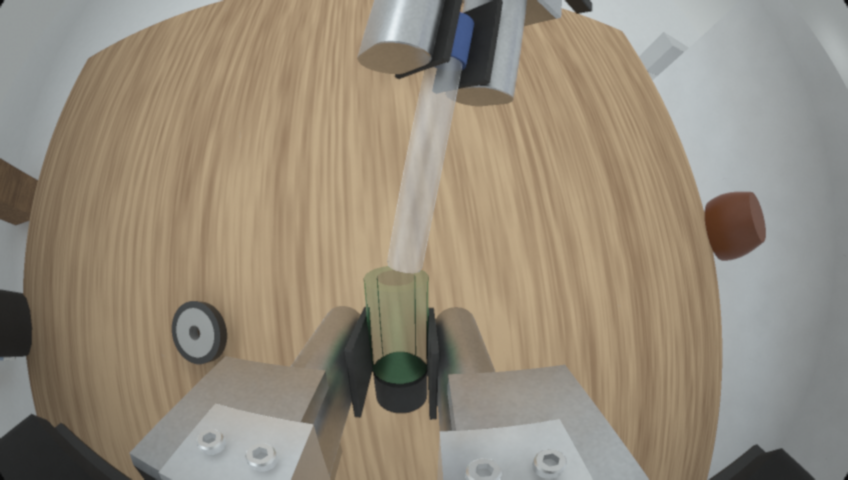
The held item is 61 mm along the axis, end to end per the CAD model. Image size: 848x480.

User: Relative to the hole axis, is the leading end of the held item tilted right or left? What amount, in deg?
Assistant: 11 degrees left
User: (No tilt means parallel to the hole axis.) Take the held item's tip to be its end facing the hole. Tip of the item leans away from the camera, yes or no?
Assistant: No
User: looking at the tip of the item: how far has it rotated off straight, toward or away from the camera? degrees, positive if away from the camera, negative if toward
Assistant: -6°
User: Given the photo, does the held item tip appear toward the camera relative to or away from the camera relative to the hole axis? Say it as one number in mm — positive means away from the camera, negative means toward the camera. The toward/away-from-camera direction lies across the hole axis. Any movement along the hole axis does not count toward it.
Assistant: -3.5
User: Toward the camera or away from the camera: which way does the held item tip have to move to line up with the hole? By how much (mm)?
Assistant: 3.5 mm away
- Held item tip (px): x=404, y=267
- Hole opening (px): x=396, y=277
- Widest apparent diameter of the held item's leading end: 32 px
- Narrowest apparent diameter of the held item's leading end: 9 px
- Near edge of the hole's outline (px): x=396, y=285
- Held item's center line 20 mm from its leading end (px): x=420, y=182
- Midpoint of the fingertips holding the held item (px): x=439, y=79
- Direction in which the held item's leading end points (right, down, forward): [-0.19, 0.97, 0.17]
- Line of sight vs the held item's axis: 74 degrees
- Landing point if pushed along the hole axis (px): x=404, y=283
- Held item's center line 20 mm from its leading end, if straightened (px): x=402, y=181
